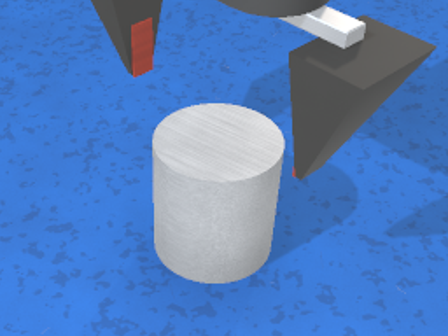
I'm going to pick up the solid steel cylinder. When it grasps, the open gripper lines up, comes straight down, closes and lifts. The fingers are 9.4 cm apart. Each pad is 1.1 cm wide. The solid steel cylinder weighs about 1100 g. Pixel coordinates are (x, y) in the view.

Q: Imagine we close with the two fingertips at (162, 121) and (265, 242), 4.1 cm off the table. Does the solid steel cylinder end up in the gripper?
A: Yes
